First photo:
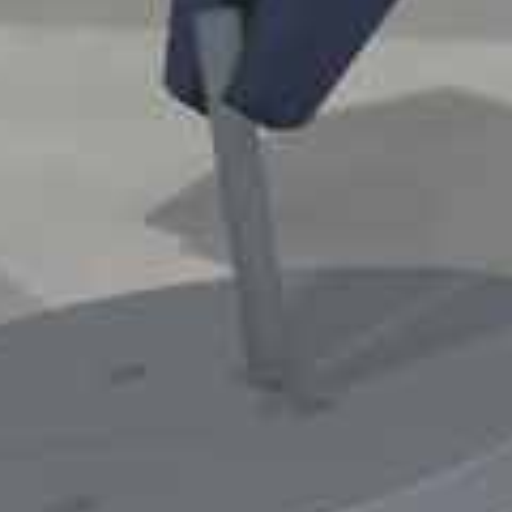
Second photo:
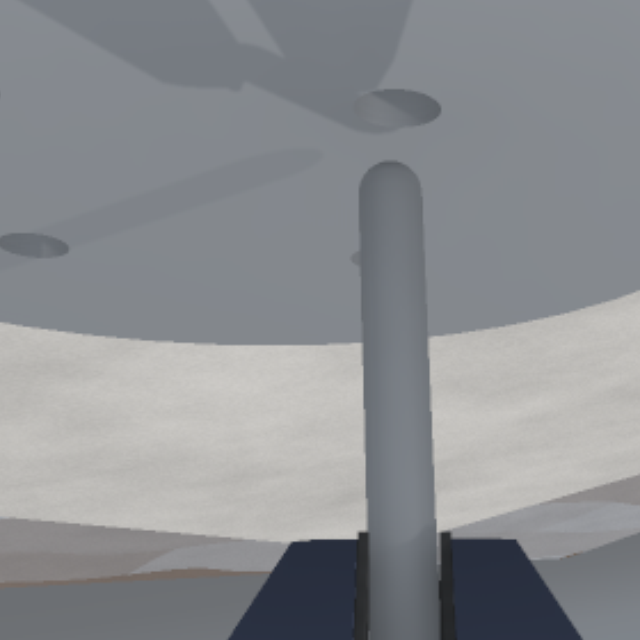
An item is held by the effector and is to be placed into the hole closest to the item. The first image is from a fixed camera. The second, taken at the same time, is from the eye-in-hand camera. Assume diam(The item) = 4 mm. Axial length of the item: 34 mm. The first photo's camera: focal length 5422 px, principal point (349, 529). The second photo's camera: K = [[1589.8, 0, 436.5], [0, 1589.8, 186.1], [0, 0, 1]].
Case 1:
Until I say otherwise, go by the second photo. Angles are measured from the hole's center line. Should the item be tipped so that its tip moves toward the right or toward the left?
Its tip should move toward the right.

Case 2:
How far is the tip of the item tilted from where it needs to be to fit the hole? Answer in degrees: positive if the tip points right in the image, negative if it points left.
-4°

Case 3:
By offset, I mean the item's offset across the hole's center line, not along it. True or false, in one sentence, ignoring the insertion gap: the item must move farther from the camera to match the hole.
False, it must not move farther from the camera.

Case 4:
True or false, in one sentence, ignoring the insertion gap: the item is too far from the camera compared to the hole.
True, it is too far from the camera.
